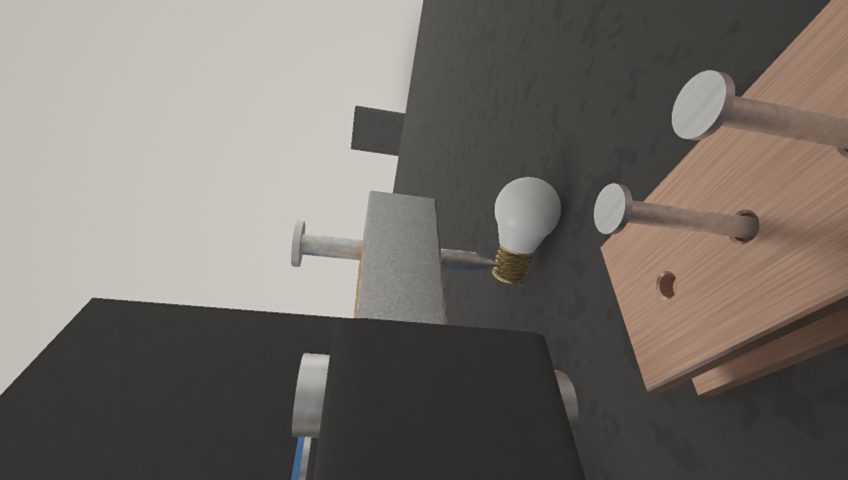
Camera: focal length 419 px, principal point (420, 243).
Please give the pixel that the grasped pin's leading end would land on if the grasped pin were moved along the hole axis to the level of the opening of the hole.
(670, 282)

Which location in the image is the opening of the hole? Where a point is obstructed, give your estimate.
(666, 285)

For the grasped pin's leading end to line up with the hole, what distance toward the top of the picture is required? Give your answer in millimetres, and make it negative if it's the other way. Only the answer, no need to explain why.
-0.5

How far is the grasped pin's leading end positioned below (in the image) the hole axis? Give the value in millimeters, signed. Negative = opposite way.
-0.5

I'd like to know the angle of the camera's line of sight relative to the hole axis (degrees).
50°

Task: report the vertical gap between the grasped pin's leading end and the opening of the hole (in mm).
29.8 mm

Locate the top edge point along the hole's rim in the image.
(667, 273)

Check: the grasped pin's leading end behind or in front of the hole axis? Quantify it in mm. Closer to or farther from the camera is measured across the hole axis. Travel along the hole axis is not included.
in front, 0.8 mm

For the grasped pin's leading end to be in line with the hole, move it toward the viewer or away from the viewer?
away

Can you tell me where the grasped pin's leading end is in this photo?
(500, 264)

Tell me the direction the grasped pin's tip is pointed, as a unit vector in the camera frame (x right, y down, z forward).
[0.98, 0.11, 0.18]

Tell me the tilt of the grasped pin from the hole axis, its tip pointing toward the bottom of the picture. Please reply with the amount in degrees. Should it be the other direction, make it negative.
0

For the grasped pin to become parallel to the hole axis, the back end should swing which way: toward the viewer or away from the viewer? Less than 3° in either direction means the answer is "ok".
ok

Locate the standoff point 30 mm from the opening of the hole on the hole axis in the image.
(497, 267)
